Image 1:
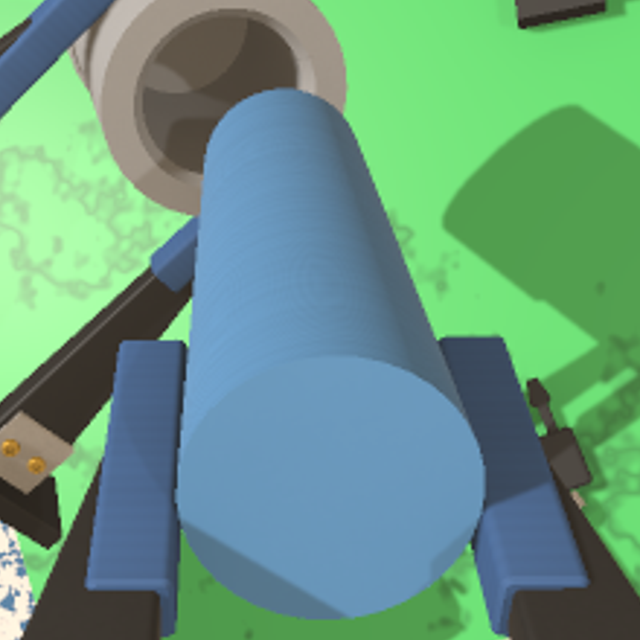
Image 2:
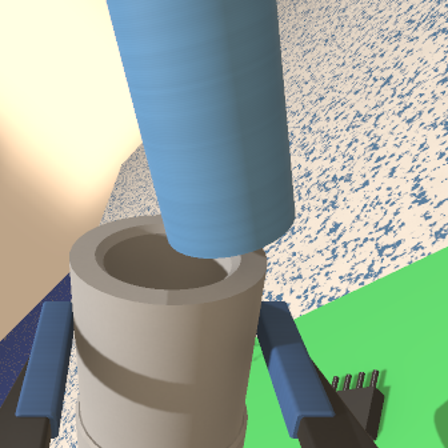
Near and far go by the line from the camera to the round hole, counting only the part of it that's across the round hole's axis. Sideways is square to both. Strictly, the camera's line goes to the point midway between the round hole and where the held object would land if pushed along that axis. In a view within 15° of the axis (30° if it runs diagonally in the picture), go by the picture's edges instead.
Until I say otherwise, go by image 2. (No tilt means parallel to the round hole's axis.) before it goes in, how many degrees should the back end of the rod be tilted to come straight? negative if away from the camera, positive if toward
-6°

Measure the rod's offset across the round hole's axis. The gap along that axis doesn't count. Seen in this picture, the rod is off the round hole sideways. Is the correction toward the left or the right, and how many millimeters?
Toward the left, 13.4 mm

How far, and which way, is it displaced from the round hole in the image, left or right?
13.4 mm right

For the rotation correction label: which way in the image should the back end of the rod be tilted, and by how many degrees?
Right, 15°

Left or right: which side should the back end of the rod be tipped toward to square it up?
Right
